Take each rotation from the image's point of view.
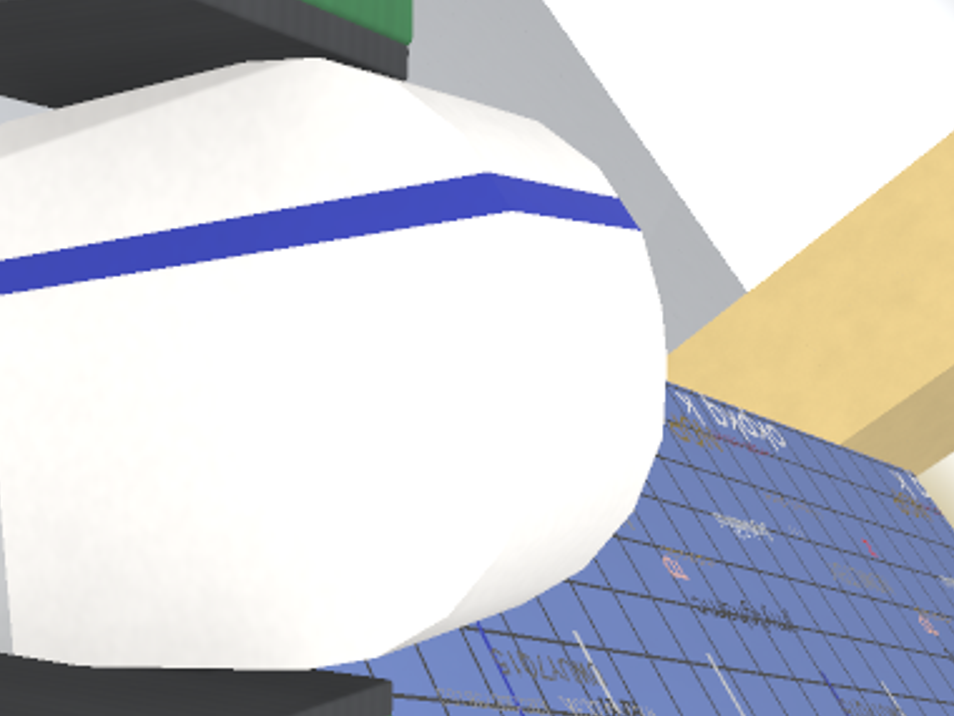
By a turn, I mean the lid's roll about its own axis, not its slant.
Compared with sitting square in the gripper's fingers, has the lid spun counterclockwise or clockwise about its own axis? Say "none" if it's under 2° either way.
counterclockwise
